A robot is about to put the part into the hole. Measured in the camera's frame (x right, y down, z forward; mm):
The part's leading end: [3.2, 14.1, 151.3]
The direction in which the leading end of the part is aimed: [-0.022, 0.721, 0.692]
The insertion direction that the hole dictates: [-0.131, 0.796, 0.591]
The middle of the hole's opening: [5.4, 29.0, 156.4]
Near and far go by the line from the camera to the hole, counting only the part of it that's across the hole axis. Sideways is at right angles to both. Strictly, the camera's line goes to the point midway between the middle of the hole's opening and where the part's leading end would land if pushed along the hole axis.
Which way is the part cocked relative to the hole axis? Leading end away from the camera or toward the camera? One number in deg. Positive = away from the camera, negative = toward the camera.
+8
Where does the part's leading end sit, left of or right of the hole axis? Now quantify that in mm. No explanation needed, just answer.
4.9 mm left
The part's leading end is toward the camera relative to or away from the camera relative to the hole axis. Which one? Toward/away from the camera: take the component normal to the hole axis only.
away
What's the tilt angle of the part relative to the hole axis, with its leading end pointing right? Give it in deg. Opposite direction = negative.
+5
